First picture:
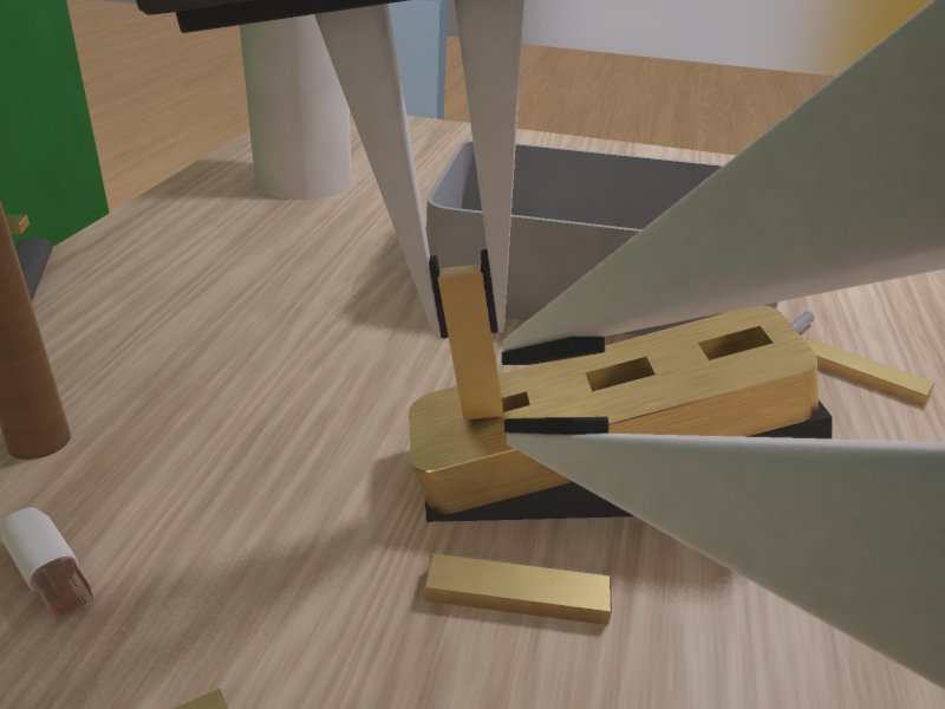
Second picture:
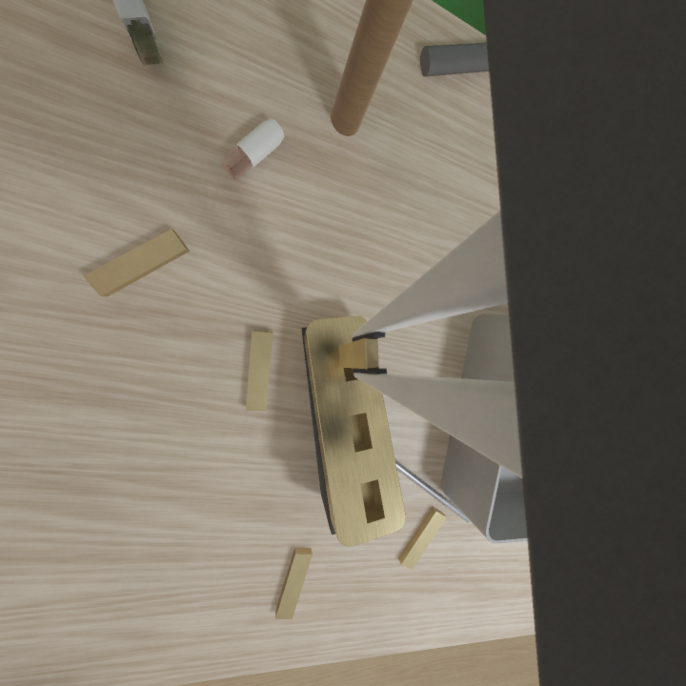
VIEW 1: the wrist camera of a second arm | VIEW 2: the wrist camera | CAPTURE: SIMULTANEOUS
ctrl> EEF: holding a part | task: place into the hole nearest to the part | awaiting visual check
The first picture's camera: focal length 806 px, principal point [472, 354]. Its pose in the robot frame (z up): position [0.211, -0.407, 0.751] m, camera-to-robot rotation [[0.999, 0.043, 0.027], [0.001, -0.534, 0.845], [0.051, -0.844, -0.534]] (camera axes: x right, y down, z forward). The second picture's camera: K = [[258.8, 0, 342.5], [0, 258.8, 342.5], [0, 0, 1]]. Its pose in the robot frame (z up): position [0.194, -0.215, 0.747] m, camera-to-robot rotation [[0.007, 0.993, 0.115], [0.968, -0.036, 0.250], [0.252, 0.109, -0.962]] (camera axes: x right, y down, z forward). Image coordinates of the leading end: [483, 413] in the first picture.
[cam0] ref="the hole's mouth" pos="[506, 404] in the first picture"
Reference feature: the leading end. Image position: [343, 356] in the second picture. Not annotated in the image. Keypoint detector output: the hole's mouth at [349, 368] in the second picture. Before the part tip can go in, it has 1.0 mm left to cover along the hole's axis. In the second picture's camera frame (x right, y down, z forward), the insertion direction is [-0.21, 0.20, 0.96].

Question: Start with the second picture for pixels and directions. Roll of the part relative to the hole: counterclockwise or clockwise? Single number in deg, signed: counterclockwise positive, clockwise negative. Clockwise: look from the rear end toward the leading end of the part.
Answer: -6
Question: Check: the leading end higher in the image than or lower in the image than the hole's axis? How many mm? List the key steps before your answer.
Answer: Leading end at [343, 356], hole at [349, 368]
Gap along the axis ≈ 1.0 mm
Pushed straight in, it lands at [343, 356]
Its miss has a component of 11.8 px toward the top of the picture
Scale that way ≈ 1.44 px/mm
Offset = 11.8 / 1.44 = 8.2 mm
Final answer: 8.2 mm higher
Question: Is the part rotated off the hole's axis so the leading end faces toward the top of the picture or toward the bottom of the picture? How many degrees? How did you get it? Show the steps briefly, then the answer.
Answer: Leading end at [343, 356]
50 mm back along its center line: [366, 353]
If it were straight, that would be at [364, 341]
The difference has a component of 11.9 px toward the bottom of the picture
At about 1.96 px/mm, that's 11.9 / 1.96 = 6.1 mm
Its rear end leans asin(6.1 / 50) = 7° that way, so its leading end points toward the top of the picture
Final answer: 7° up
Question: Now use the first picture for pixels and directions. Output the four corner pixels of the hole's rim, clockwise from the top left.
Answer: [483, 403], [526, 391], [530, 405], [485, 417]
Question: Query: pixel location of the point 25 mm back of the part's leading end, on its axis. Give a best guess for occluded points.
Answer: [474, 356]
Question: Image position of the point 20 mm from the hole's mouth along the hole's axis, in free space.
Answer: [493, 360]
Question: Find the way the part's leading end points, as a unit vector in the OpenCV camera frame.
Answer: [0.14, 0.83, 0.55]
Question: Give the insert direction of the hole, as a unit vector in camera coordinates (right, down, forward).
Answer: [0.26, 0.80, 0.54]
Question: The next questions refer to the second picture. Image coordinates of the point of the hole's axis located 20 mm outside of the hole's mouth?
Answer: [357, 365]
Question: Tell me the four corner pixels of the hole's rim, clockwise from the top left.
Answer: [341, 357], [353, 356], [357, 379], [345, 381]
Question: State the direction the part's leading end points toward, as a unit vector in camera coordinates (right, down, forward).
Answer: [-0.23, 0.08, 0.97]
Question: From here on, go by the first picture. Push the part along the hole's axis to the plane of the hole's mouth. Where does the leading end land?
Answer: [484, 415]
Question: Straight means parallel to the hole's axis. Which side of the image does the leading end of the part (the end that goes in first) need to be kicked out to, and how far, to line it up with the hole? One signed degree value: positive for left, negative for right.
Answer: -7°
